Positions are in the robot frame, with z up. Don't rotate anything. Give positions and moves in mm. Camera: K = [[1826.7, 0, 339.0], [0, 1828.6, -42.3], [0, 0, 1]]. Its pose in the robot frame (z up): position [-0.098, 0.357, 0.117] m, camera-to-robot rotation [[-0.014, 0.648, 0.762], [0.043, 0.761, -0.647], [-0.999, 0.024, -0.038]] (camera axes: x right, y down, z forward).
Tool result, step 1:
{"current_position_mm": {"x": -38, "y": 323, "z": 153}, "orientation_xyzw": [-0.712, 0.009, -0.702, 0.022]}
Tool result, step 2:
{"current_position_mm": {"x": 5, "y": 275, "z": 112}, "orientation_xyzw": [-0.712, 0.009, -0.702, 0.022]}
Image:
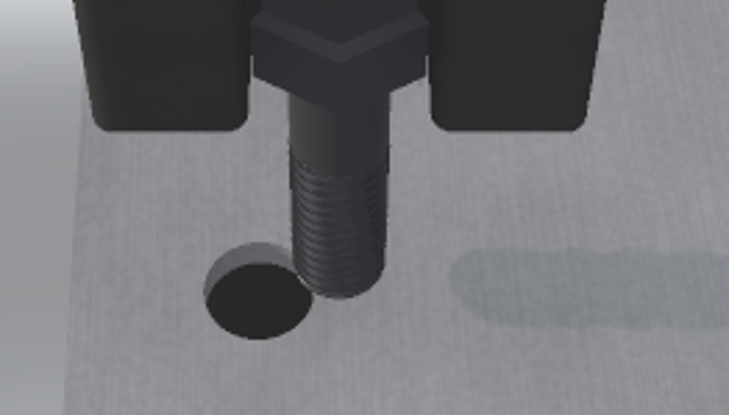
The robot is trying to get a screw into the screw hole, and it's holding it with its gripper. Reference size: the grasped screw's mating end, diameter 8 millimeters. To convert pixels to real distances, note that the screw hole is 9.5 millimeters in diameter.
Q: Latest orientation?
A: [-0.712, 0.009, -0.702, 0.022]

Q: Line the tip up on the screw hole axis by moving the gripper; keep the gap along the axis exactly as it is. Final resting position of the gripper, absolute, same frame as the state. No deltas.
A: {"x": 5, "y": 276, "z": 119}

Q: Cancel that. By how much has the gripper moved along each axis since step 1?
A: {"x": 43, "y": -48, "z": -41}
